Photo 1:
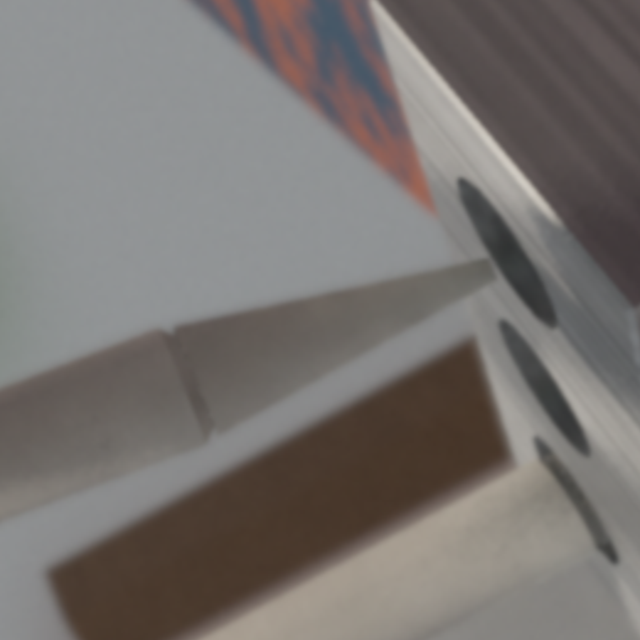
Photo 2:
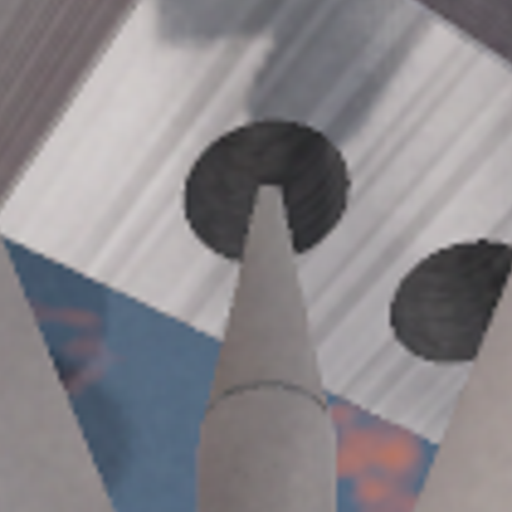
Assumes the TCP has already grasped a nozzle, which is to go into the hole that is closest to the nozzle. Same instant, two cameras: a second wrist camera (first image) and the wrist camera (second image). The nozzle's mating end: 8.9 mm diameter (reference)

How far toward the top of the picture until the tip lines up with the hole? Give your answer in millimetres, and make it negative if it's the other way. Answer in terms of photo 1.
1

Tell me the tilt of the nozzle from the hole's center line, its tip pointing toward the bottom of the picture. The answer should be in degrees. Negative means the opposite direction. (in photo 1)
8

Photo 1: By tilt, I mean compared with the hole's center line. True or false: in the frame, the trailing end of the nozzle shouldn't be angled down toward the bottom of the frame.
False

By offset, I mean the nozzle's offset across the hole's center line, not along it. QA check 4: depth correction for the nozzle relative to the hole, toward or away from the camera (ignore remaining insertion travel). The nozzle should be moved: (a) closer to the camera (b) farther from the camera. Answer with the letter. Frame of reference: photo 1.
b

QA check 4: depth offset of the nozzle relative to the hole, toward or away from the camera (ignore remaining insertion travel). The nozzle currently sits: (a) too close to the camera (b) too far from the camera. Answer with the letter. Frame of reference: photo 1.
a
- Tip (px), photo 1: x=491, y=269
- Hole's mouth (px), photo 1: x=506, y=252
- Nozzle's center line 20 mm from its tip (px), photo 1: x=230, y=367
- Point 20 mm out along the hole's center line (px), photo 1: x=264, y=386
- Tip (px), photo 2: x=269, y=193
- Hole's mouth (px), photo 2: x=266, y=195
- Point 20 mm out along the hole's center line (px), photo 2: x=303, y=380
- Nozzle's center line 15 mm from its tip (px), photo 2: x=267, y=342
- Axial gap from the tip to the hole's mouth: 2 mm
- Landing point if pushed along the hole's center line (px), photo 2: x=266, y=178
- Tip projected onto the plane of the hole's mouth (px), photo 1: x=513, y=257

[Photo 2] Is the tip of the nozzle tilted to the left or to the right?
The tip is tilted to the right.

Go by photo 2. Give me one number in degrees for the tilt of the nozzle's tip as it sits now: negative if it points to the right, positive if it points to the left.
-8°
